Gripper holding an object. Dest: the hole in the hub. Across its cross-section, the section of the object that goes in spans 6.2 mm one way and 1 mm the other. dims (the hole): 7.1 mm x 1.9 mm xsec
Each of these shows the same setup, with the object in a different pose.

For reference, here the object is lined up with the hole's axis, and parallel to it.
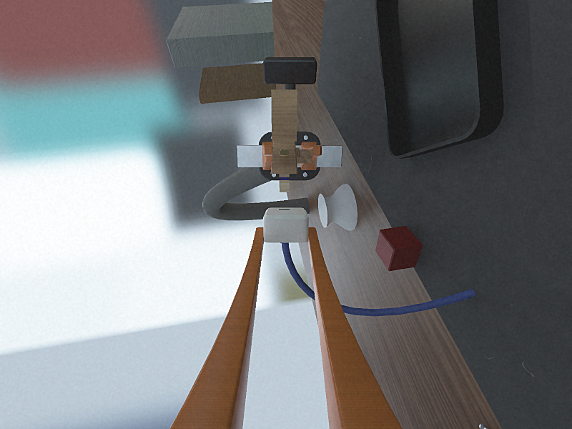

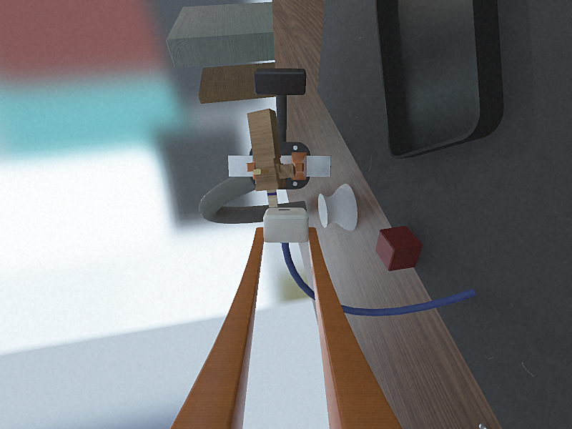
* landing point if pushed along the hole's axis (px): (273, 209)
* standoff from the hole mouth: 1 mm
